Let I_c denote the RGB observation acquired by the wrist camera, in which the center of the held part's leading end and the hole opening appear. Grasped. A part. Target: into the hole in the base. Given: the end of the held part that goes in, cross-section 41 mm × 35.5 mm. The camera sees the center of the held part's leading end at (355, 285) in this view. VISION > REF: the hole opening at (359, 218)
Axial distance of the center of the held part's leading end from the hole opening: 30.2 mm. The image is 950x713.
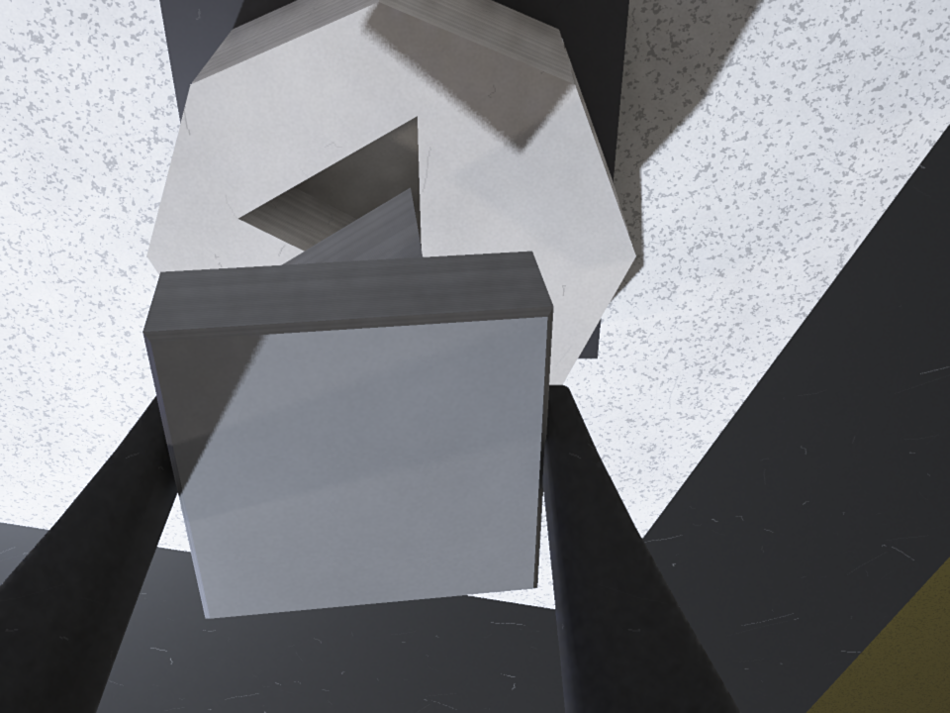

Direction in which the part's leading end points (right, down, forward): [-0.12, -0.55, 0.83]
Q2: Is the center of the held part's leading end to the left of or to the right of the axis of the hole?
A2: Right
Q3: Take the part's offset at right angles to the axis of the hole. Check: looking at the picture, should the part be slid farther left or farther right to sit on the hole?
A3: Farther left
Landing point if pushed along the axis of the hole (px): (368, 220)
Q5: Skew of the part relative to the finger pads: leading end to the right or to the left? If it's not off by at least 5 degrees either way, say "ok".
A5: Left
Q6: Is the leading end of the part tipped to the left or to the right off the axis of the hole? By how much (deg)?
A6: Left, 6.7 degrees
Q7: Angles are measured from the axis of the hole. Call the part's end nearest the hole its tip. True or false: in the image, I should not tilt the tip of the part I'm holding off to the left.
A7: True
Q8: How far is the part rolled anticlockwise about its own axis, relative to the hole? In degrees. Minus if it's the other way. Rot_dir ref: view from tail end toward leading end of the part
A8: 0.0
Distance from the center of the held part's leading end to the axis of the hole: 2.0 mm
